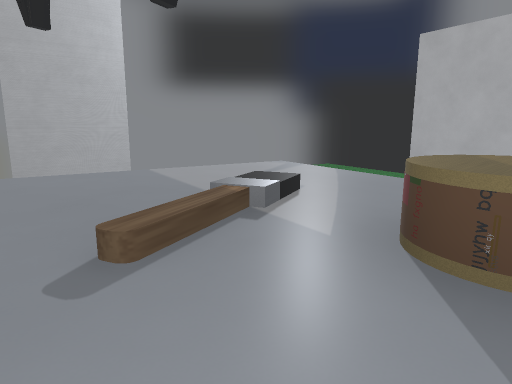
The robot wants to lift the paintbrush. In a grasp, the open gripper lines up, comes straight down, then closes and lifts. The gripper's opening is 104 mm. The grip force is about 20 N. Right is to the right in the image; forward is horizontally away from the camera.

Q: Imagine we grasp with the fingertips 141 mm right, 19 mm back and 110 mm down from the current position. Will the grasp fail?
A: Yes
